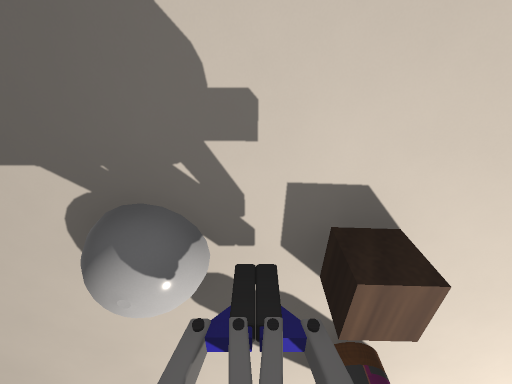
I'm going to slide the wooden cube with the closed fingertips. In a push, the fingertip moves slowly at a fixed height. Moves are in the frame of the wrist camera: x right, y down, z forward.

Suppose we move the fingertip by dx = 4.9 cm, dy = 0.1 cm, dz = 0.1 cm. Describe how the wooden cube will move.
It slides along with almost no turn.

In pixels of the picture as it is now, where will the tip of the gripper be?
(352, 274)

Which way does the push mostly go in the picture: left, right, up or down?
right
